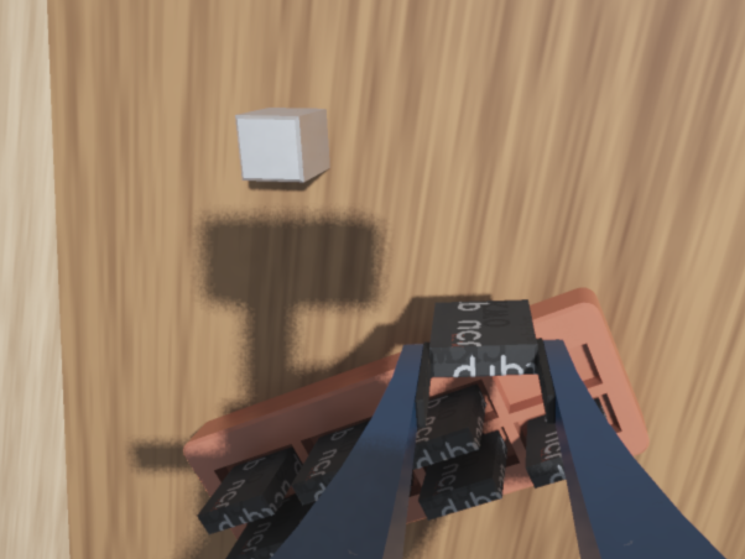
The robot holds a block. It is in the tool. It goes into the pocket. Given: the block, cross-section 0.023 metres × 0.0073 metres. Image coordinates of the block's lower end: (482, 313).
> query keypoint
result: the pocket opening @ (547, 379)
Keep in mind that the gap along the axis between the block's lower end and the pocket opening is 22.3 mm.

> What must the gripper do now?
Swing the block's back end 6° to the left, pivoting on its leading end. Twist it 21° anticlockwise, as seen from its back end. Shift the block 19.2 mm to the right and 27.4 mm further from the camera. Then guide it straight in.
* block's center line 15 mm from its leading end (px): (483, 338)
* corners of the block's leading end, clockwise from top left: (438, 304), (525, 301), (525, 322), (439, 325)
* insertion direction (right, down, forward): [0.09, -0.34, 0.93]
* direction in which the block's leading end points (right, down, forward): [-0.01, -0.37, 0.93]
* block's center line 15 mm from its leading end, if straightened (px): (476, 336)
